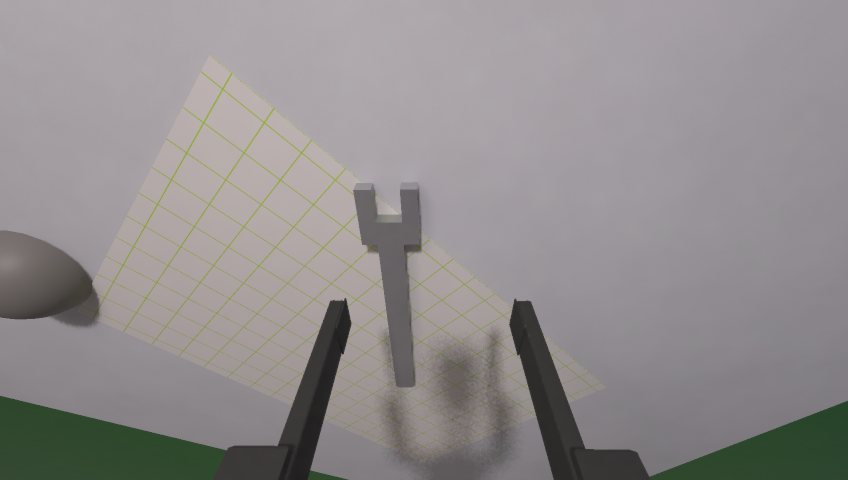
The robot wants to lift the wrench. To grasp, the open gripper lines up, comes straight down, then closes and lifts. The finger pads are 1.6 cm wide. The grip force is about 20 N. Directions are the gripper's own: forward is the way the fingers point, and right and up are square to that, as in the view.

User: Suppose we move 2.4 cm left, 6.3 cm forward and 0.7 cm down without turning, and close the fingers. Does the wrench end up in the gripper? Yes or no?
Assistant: Yes

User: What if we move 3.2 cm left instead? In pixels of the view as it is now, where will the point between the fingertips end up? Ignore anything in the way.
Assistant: [356, 311]

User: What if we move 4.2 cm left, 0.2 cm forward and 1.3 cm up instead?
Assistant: [329, 285]
